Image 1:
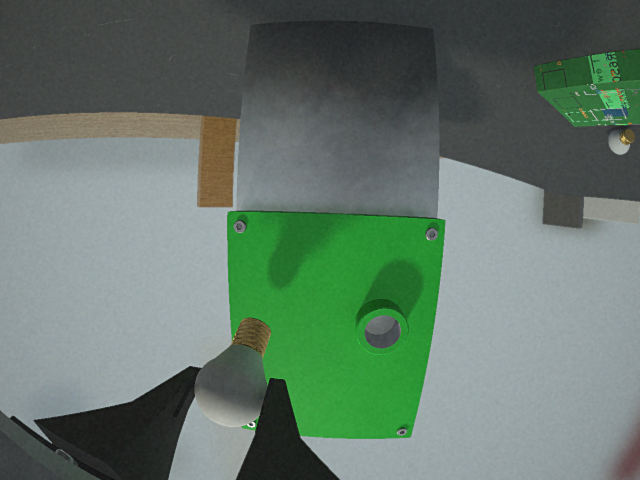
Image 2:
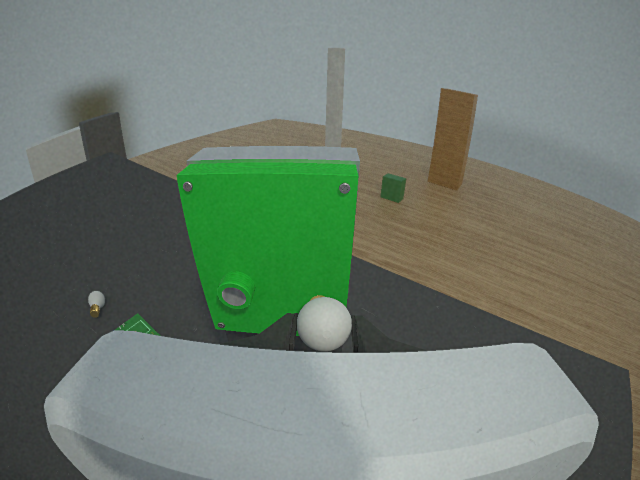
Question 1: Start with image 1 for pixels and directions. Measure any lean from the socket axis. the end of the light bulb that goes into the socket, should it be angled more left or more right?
left
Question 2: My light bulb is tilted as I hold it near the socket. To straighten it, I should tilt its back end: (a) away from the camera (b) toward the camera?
b
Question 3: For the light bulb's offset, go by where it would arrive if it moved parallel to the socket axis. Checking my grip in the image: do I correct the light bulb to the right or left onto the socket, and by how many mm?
Right, 44.6 mm
